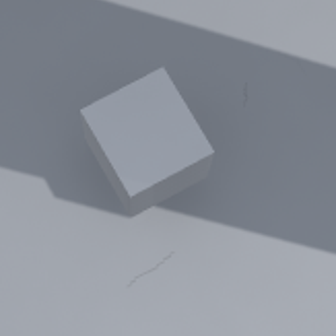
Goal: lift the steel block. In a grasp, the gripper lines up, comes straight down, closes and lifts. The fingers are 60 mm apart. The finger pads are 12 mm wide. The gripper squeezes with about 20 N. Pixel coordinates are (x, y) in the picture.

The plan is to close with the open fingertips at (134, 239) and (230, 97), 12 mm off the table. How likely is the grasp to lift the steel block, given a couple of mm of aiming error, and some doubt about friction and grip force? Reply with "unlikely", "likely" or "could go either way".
could go either way
